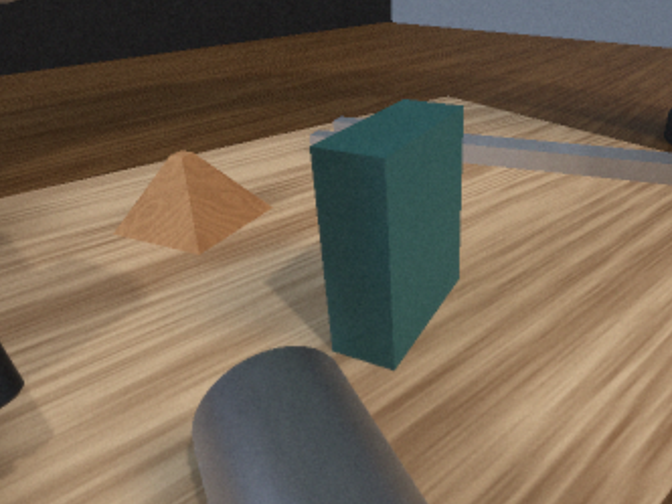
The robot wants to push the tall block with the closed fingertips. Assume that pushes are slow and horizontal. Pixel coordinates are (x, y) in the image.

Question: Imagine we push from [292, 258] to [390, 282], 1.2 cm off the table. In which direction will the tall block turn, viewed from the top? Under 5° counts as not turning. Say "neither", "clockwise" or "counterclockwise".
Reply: neither
